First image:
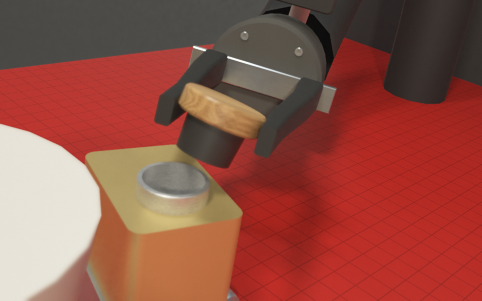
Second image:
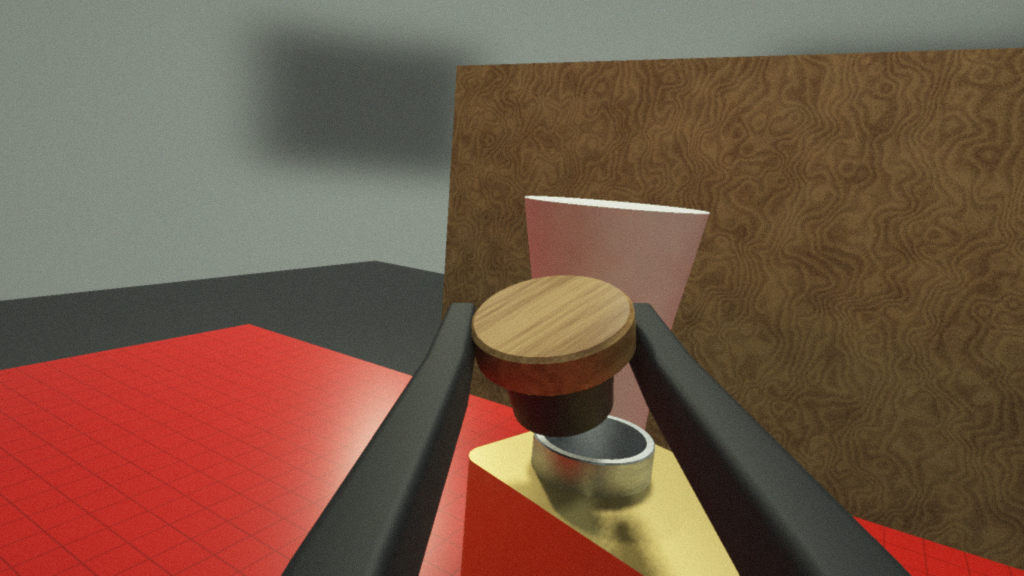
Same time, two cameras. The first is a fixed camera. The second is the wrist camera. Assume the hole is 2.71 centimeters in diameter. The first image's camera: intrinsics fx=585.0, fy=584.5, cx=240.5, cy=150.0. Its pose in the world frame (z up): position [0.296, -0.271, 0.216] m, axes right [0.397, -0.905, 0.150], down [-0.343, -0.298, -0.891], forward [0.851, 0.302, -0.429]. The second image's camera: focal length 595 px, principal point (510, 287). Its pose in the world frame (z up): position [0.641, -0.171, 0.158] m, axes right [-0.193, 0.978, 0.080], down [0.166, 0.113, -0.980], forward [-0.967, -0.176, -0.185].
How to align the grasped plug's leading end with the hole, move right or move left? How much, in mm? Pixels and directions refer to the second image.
Right, 9 mm
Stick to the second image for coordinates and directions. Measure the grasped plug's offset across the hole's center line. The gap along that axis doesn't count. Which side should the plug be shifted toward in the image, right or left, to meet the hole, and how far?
Right, 9 mm
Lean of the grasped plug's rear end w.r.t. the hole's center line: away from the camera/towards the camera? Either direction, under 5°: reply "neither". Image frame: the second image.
Towards
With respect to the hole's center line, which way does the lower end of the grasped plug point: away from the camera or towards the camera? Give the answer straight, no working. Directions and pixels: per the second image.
Away
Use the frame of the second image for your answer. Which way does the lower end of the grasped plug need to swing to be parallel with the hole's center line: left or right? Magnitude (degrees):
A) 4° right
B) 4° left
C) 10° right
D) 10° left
D
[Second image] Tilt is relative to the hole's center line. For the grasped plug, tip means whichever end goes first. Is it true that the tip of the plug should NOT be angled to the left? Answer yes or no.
no
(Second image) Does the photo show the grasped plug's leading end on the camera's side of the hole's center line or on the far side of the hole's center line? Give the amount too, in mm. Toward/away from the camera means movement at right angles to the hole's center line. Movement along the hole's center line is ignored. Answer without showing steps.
Camera's side, 8 mm
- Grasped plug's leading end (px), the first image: (202, 155)
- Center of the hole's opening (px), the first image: (173, 178)
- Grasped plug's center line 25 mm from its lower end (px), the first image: (226, 102)
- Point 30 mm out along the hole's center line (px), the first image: (181, 114)
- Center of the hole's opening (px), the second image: (593, 434)
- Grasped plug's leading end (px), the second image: (562, 402)
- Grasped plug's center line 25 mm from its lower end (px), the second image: (550, 315)
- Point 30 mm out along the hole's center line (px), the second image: (606, 323)
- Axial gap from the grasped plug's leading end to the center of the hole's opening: 11 mm
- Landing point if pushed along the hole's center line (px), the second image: (558, 442)
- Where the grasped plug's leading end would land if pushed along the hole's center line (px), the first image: (199, 177)
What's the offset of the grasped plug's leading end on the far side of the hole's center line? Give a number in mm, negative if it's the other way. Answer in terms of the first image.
4
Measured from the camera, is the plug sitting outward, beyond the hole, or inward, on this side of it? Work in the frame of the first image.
Outward
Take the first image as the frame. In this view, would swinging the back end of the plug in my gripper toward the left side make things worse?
No
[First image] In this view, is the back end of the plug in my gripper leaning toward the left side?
No
